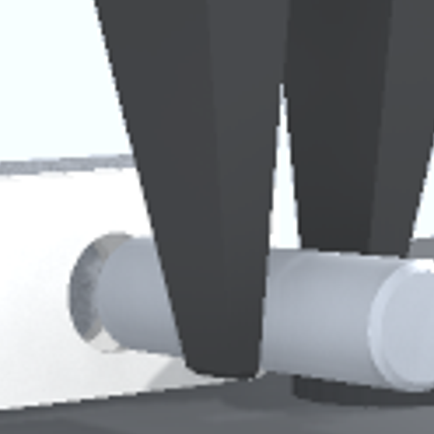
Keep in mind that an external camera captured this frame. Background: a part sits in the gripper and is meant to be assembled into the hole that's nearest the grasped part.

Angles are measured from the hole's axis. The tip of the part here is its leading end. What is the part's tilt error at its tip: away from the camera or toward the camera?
The tip is off by 6° away from the camera.
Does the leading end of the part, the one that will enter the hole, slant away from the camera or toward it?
away
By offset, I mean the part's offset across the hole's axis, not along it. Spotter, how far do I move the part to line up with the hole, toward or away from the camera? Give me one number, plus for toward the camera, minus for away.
-2 mm
